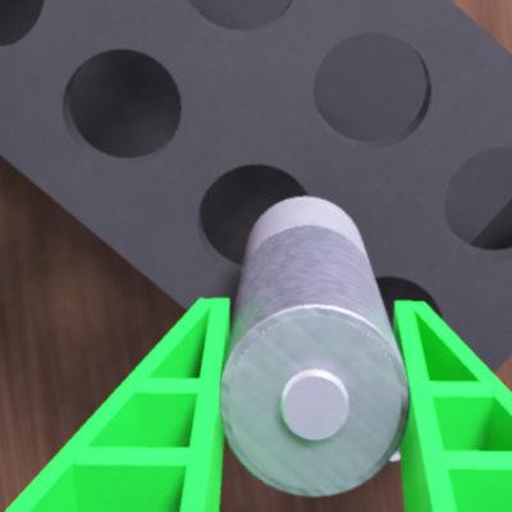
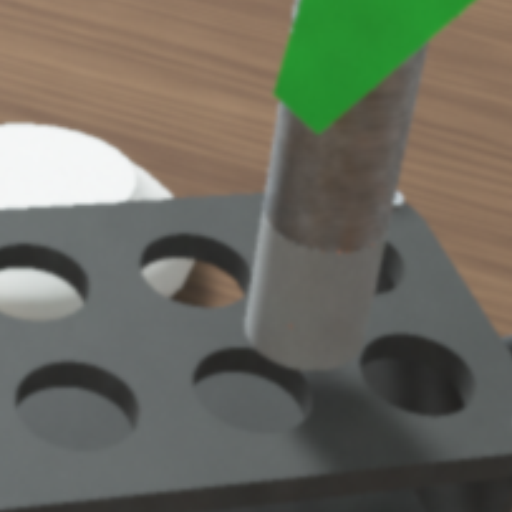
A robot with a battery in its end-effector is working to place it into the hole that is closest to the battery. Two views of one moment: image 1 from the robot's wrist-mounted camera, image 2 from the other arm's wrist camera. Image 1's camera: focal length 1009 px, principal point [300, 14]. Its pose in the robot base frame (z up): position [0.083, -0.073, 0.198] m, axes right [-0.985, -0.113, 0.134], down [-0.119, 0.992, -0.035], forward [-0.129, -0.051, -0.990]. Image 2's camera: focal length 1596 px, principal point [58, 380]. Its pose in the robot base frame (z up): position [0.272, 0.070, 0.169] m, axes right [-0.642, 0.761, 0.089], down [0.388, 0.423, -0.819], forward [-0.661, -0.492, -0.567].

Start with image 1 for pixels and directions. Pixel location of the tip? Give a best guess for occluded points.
[304, 255]
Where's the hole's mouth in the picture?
[256, 221]
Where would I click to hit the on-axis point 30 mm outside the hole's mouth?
[253, 277]
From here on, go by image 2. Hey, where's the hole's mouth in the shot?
[252, 389]
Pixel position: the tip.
[303, 333]
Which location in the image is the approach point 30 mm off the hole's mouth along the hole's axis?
[291, 259]
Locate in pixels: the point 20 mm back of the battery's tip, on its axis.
[320, 242]
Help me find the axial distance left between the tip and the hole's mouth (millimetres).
10
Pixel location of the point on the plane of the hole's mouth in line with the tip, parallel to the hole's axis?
[291, 372]
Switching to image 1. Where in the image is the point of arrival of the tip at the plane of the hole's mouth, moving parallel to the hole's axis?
[303, 238]
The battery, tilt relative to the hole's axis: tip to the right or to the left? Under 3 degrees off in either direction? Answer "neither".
neither
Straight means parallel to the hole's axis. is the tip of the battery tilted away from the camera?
yes
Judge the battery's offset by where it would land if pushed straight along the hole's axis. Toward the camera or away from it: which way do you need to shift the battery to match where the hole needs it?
Toward
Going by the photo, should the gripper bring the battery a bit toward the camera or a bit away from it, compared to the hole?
A bit toward the camera, 3 mm.
